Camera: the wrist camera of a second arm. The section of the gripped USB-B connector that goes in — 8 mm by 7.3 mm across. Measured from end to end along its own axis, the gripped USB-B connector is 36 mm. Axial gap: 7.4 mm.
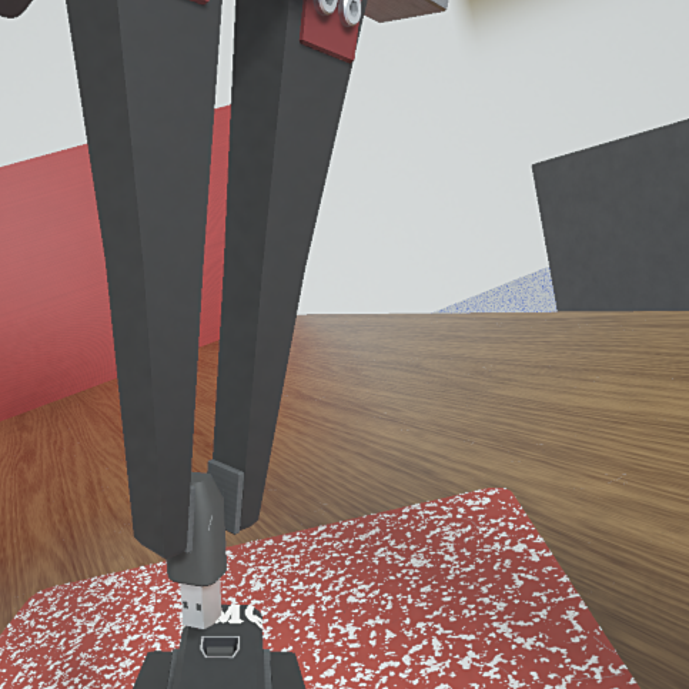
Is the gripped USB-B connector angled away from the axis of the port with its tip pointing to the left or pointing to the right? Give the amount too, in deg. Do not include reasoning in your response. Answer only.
right, 2.1 degrees
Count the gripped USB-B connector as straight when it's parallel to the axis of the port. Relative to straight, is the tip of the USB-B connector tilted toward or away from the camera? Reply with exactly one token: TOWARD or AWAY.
TOWARD
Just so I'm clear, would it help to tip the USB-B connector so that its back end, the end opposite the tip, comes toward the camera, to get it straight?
Yes
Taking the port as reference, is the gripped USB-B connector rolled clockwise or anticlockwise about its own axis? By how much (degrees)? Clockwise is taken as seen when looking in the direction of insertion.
clockwise, 22.7 degrees
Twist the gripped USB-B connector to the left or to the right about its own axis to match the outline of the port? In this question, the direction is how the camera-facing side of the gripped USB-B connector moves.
right
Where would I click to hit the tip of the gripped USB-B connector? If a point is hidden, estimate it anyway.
[200, 620]
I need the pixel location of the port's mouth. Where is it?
[220, 646]
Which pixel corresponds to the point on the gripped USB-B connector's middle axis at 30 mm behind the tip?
[193, 502]
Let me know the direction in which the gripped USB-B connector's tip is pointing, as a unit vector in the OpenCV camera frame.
[0.04, 0.97, 0.24]
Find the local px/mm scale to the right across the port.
4.1
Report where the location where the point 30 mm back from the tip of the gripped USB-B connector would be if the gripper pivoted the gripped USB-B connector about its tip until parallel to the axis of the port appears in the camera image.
[198, 505]
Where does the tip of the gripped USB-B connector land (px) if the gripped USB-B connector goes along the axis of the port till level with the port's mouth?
[201, 646]
